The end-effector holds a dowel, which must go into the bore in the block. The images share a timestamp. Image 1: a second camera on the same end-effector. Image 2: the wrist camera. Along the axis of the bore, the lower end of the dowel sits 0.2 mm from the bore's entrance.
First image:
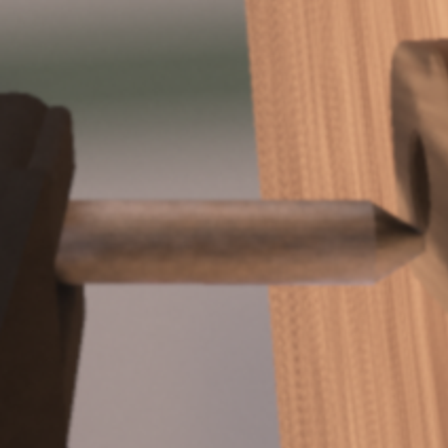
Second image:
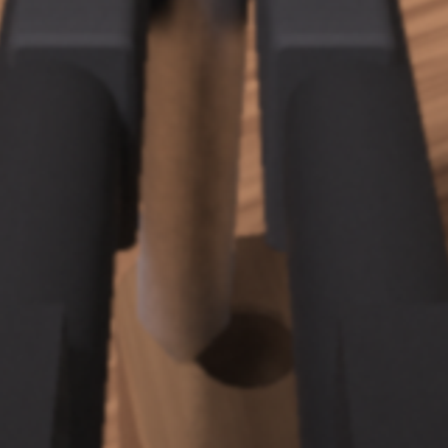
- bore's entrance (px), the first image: [419, 181]
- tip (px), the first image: [421, 242]
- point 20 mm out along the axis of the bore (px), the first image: [209, 192]
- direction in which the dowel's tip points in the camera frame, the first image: [1.00, -0.01, -0.05]
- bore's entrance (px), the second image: [246, 345]
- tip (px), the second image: [182, 354]
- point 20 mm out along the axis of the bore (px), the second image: [250, 163]
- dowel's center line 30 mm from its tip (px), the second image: [195, 58]
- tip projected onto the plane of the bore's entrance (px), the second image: [182, 356]
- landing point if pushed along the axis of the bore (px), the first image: [423, 242]

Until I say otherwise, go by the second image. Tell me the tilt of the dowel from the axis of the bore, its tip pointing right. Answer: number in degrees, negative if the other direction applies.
-2

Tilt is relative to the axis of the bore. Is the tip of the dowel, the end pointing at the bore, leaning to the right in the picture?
No

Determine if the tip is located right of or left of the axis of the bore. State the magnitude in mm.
left, 5.6 mm

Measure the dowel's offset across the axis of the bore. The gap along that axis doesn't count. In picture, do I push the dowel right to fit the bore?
Yes

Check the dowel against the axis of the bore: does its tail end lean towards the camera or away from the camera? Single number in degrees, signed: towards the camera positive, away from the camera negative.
-3

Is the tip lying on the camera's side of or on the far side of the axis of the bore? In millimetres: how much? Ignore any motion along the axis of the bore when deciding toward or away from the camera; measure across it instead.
camera's side, 1.3 mm
